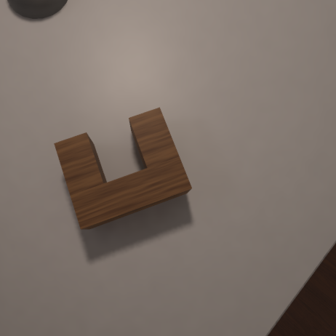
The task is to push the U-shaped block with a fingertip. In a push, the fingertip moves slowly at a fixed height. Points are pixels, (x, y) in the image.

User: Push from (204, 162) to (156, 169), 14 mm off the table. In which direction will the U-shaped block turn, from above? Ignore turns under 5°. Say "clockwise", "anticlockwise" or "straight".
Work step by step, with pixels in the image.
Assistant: In the image, it goes mostly left.
The center of mass is at (125, 174).
The push's line passes through the center of mass.
Pushing left, through the center of mass, slides it with almost no turn.
Answer: straight
